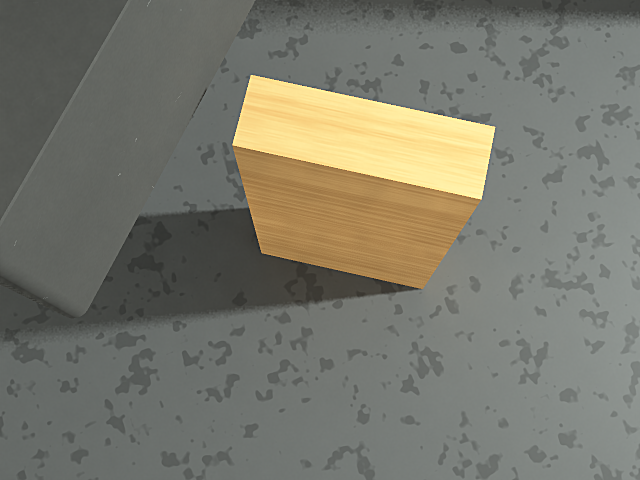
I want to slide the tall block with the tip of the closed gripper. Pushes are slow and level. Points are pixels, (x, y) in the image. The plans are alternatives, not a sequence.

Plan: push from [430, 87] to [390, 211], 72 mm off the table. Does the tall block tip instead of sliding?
Yes.

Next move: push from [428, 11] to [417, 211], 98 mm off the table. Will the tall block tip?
Yes
